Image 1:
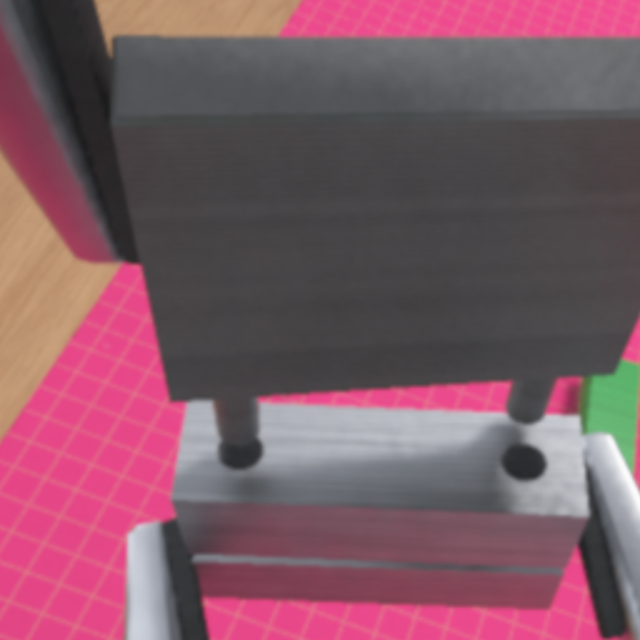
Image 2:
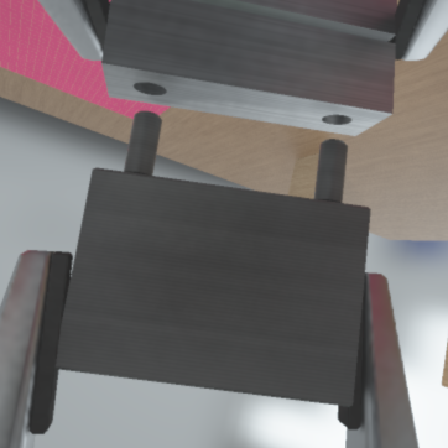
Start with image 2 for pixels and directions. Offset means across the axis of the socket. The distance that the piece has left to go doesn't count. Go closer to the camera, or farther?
Closer.
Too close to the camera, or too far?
Too far.
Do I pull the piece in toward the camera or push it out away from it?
Pull it in toward the camera, 2 mm.
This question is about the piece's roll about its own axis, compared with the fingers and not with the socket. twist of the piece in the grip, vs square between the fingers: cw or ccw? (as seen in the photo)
ccw
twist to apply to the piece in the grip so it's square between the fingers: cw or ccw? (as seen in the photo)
cw
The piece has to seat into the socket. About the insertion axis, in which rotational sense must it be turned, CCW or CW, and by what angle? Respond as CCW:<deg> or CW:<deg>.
CW:10.0
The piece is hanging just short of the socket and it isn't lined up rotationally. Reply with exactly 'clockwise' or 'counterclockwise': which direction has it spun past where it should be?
counterclockwise
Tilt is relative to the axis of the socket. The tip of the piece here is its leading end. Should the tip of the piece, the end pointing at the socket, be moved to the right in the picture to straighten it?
No
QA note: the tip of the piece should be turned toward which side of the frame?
Left
